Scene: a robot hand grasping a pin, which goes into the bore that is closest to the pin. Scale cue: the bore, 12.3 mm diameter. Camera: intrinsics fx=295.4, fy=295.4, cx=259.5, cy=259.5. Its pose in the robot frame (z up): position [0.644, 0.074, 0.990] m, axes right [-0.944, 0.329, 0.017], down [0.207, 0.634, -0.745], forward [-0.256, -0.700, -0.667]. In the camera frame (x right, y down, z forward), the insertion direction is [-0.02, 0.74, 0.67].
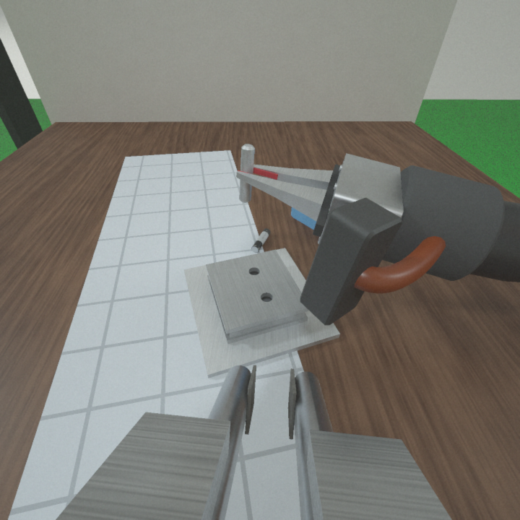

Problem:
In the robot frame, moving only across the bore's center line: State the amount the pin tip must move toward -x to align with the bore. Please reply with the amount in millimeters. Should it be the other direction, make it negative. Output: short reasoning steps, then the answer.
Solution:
Move to the right ≈ 8.8 mm, along [-0.95, 0.30, 0.00]
Move further from the camera ≈ -3.0 mm, along [-0.30, -0.95, 0.00]
x: 8.8 × -0.95 + -3.0 × -0.3 = -7.5 mm
Answer: +7.5
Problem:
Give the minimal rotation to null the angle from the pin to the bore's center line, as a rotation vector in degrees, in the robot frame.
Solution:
[-1, 5, 0]
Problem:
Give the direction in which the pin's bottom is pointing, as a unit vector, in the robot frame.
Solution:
[0.08, 0.02, -1.00]
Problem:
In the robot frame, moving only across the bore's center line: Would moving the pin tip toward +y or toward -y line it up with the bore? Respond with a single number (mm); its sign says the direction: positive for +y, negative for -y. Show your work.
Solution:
Move to the right ≈ 8.8 mm, along [-0.95, 0.30, 0.00]
Move further from the camera ≈ -3.0 mm, along [-0.30, -0.95, 0.00]
y: 8.8 × 0.3 + -3.0 × -0.95 = 5.5 mm
Answer: +5.5
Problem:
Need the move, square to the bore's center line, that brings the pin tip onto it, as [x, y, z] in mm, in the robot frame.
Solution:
[-7.5, 5.5, 0.0]
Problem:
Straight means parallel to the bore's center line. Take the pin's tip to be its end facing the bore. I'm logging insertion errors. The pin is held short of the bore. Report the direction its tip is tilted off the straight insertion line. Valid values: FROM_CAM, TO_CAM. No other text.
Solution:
TO_CAM
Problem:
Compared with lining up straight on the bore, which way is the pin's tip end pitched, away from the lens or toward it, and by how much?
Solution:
Toward the lens, 3°
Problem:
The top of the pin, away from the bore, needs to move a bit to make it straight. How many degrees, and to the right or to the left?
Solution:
4° to the left
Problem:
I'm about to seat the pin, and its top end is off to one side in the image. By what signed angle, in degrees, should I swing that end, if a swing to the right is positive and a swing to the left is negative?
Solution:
-4°
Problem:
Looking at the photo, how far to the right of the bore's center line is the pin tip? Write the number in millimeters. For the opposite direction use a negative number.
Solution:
-8.8
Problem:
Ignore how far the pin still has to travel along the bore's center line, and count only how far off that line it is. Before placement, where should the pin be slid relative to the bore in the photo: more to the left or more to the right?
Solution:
It should be slid more to the right.
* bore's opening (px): [254, 271]
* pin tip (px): [244, 201]
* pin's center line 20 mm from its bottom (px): [246, 180]
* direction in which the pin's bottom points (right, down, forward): [-0.09, 0.77, 0.63]
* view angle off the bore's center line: 46°
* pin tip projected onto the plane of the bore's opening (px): [246, 269]
